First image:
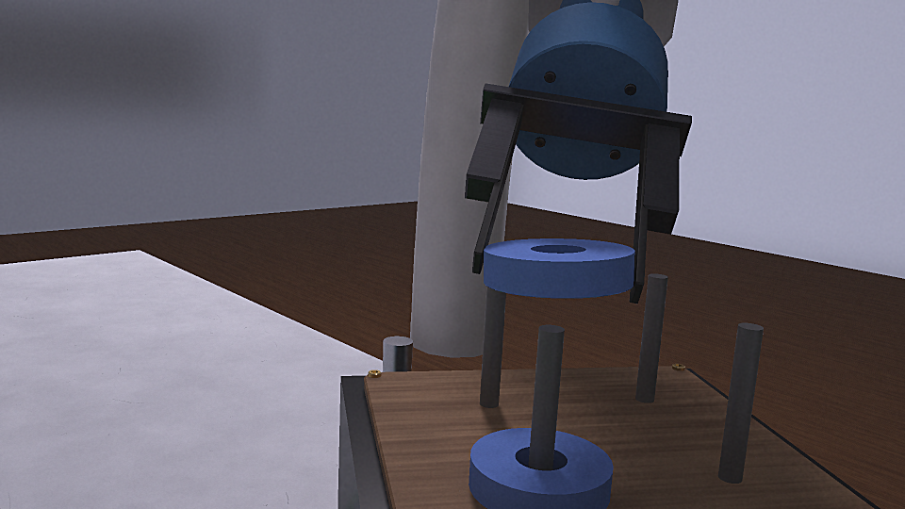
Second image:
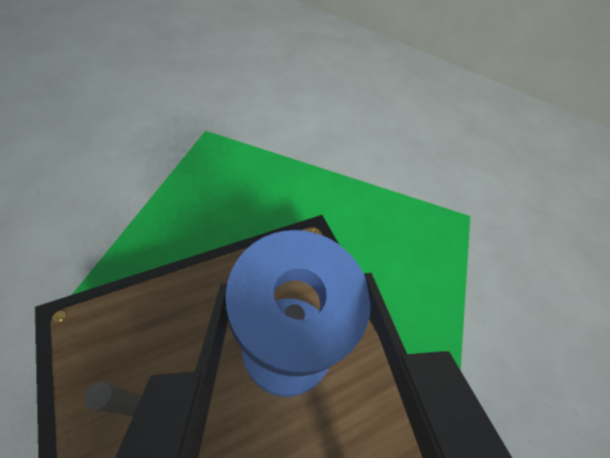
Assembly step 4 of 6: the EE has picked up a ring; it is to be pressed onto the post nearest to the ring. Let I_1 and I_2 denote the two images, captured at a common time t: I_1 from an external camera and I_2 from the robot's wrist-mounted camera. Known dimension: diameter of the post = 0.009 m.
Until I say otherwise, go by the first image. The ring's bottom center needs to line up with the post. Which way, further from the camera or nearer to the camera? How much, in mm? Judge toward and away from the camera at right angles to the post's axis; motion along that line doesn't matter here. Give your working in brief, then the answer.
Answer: The first image: bottom at [557, 282], post at [551, 328]
The second image: bottom at [295, 303], post at [294, 314]
Let g be the gap along the axis, d the offset away from the first image's camera, and s the offset to the right in the first image
s ≈ 0.8 mm
In the first image it looks 16.1 mm out along the axis: 0.96 g + 0.29 d = 16.1
In the second image it looks 4.0 mm out along the axis: 0.32 g - 0.91 d - 0.26 s = 4.0
Solving: g = 16.4 mm, d = 1.2 mm
Final answer: 1.2 mm nearer
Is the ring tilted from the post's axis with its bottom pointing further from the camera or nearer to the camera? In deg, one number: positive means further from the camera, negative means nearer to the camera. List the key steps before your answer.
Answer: If it were straight, the ring would be seen about 76° from end-on
It's seen about 79° from end-on
Its tail end leans 79 - 76 = 3° further from the camera, so its bottom points nearer to the camera
Final answer: -3
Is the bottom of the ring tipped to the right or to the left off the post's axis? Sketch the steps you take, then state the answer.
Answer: Bottom at [557, 282]
10 mm back along its center line: [558, 254]
If it were straight, that would be at [559, 254]
The difference has a component of 1.8 px to the left
At about 2.91 px/mm, that's 1.8 / 2.91 = 0.6 mm
Its tail end leans asin(0.6 / 10) = 3° that way, so its bottom points to the right
Final answer: right
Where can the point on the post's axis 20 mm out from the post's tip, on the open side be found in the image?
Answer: [556, 273]
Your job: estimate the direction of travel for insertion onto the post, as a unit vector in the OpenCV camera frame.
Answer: [-0.05, 0.98, 0.21]
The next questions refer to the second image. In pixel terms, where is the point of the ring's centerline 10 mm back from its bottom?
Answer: [299, 294]
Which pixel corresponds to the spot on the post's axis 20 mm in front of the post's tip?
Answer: [298, 297]
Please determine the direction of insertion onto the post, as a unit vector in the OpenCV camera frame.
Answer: [-0.10, 0.54, 0.83]
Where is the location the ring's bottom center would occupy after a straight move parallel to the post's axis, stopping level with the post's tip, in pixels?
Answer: [293, 317]
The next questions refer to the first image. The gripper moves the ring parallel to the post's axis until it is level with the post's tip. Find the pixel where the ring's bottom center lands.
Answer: [554, 327]
